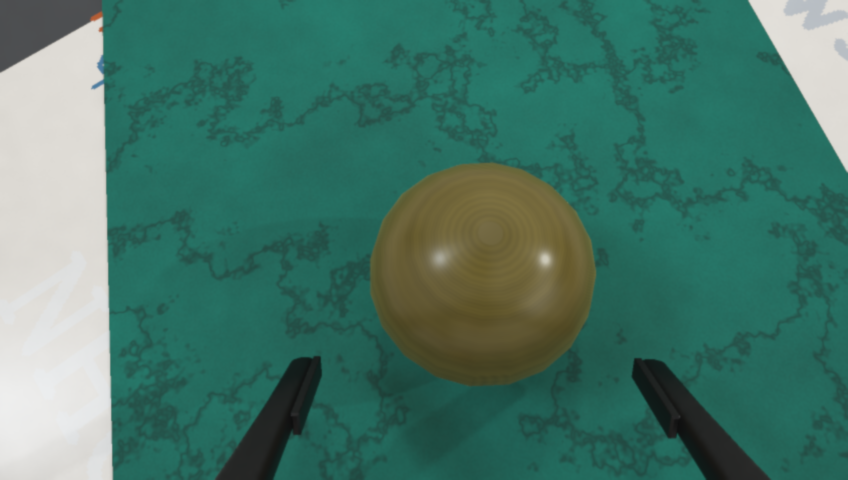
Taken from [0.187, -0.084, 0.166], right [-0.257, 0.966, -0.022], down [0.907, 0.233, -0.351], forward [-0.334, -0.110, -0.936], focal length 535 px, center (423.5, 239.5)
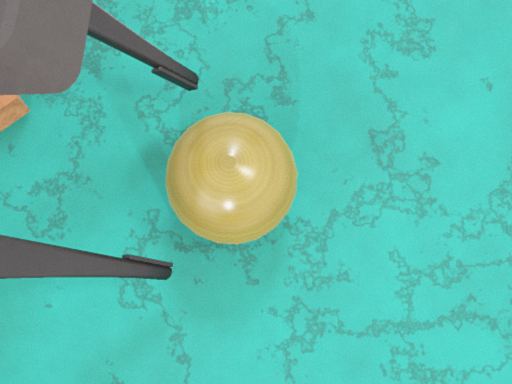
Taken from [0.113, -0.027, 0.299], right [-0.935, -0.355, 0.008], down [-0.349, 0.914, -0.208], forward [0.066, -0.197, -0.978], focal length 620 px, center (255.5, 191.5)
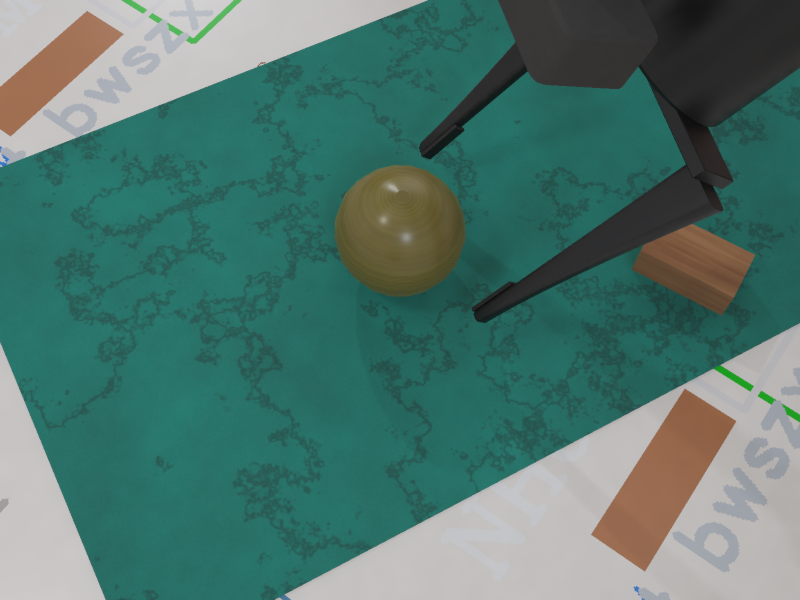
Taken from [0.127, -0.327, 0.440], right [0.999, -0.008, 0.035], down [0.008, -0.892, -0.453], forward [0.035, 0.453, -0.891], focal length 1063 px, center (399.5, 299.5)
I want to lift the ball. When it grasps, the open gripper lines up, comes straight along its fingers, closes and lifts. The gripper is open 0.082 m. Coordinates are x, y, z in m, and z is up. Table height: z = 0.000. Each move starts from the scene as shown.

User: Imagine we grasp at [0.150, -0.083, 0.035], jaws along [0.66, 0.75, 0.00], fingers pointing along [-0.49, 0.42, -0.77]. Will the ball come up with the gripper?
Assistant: Yes

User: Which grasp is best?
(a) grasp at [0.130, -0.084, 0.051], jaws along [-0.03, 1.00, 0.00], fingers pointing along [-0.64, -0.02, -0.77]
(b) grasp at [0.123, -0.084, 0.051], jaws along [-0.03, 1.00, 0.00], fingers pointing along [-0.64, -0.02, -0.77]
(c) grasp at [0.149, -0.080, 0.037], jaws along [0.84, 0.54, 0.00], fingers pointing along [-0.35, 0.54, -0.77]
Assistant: (c)

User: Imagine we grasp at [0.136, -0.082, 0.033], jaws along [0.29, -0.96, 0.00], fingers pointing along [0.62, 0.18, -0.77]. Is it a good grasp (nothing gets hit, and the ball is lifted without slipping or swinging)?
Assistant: Yes.

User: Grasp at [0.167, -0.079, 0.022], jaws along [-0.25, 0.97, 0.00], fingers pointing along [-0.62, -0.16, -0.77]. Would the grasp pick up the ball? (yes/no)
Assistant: no

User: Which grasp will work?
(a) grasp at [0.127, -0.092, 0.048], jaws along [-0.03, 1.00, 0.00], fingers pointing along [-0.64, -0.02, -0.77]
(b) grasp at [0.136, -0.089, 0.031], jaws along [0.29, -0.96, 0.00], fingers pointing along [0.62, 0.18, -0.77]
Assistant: (b)

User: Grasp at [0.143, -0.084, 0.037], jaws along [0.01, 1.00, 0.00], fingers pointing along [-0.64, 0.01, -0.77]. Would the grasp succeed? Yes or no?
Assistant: Yes

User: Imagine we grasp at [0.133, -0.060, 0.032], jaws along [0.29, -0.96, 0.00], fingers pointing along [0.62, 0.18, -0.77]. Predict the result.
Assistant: A finger hits the ball on the way in.
